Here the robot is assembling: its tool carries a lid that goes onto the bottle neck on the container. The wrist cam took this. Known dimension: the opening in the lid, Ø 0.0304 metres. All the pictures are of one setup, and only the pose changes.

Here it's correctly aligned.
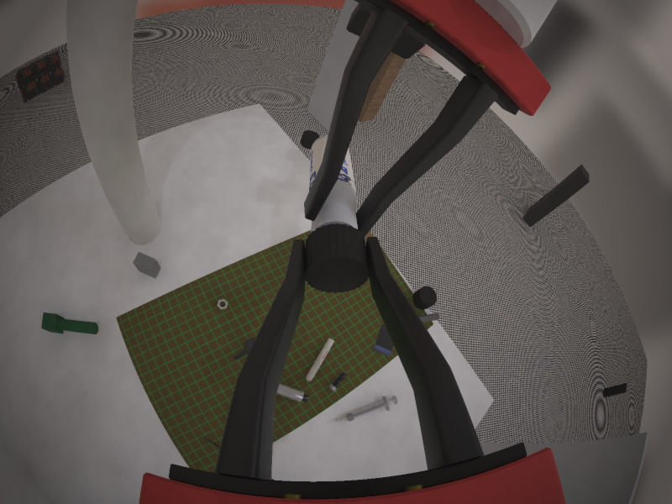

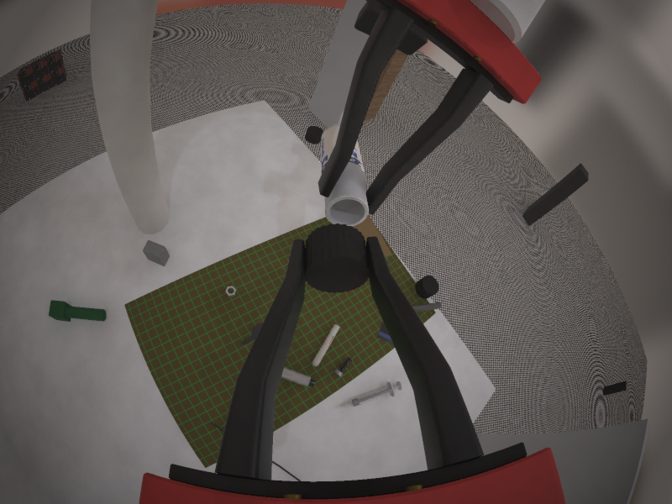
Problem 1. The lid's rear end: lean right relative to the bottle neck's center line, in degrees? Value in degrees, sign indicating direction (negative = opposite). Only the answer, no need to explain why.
0.0

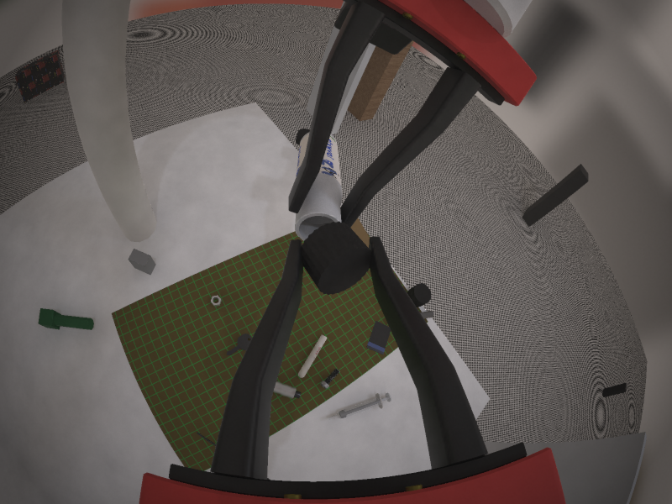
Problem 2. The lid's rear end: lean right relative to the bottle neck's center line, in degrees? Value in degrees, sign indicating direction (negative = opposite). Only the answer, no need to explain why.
+28.0
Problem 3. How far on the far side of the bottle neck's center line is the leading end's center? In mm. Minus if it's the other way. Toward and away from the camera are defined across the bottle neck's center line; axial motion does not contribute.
+2.5

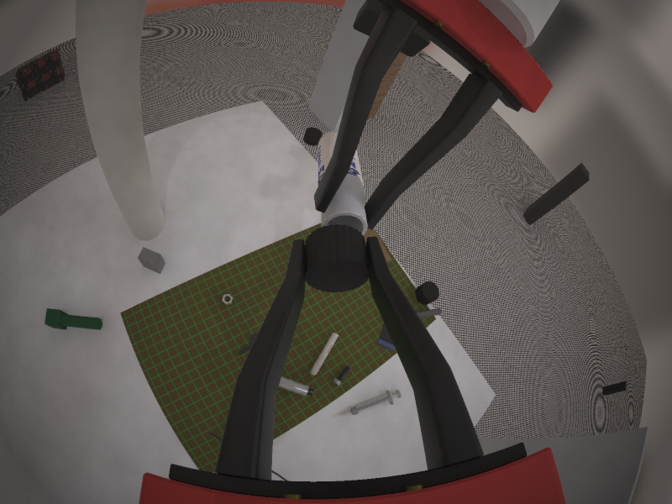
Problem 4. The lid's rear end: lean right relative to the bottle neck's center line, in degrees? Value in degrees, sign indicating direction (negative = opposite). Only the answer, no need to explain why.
0.0

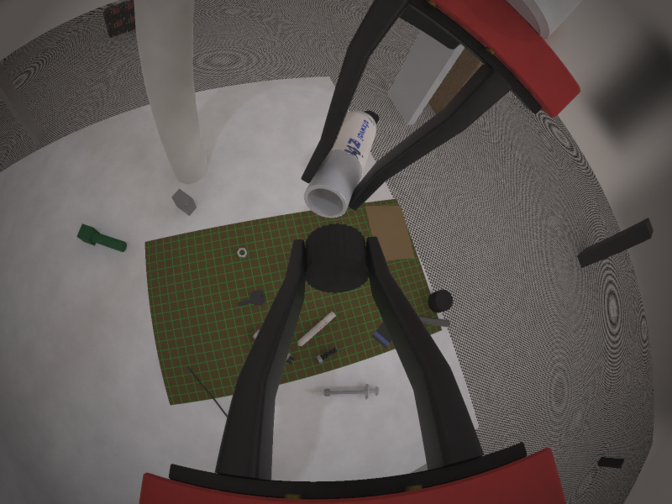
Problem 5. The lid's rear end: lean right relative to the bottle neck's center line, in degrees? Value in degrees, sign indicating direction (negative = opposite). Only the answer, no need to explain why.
+16.6
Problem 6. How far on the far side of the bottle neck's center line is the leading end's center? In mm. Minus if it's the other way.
+4.6

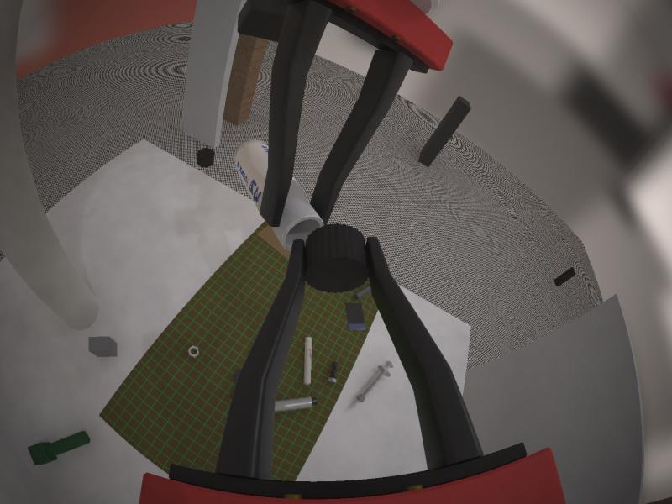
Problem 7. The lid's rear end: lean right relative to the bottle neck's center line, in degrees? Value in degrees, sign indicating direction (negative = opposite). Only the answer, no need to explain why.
-25.6
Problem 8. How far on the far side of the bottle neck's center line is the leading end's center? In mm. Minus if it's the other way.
+6.3

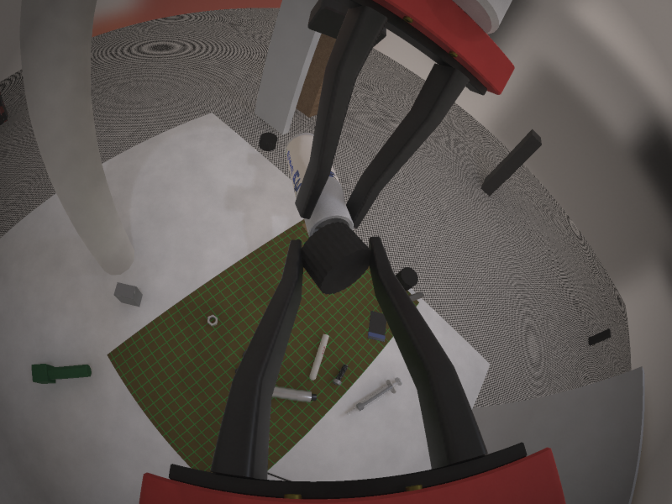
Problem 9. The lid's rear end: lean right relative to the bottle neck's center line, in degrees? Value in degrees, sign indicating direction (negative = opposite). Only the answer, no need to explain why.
+19.3
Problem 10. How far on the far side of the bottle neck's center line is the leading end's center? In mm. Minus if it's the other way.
-1.5

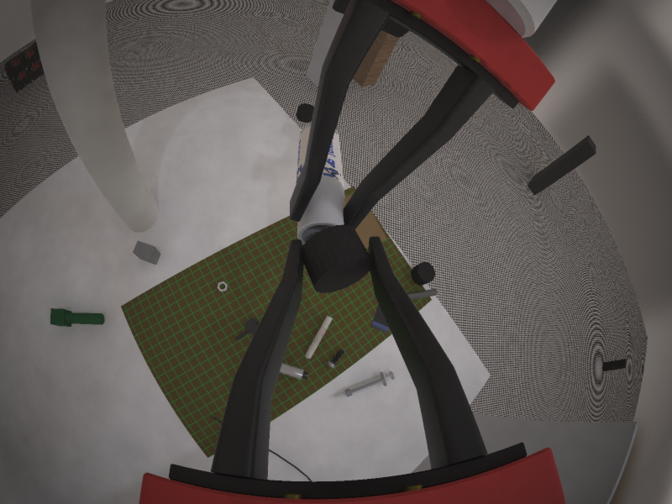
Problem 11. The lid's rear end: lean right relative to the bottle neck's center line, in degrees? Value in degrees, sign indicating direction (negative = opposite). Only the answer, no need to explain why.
+20.5
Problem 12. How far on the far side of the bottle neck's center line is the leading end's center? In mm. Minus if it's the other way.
-0.8
